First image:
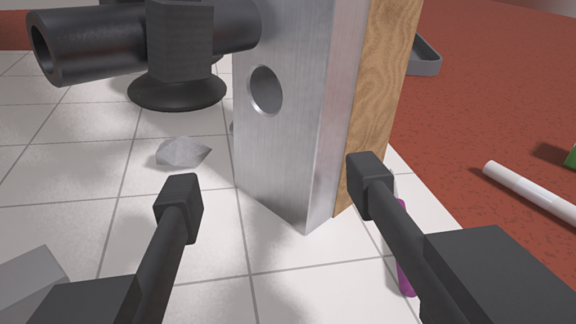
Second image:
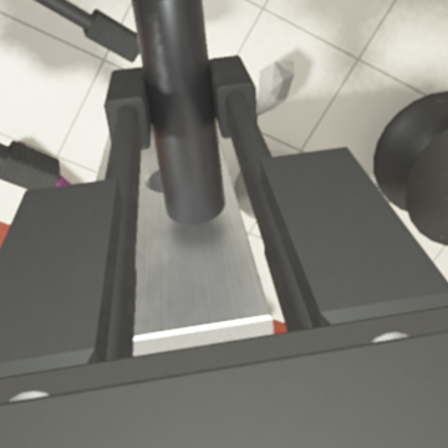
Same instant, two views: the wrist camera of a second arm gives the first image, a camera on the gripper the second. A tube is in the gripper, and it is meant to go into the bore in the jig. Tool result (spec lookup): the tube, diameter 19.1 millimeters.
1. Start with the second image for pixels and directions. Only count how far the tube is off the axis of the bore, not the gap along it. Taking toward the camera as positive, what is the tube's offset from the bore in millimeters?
25.9 mm
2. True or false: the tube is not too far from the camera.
True
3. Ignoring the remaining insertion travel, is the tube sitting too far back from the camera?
No.
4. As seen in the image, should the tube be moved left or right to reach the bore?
Left
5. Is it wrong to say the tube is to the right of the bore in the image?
No
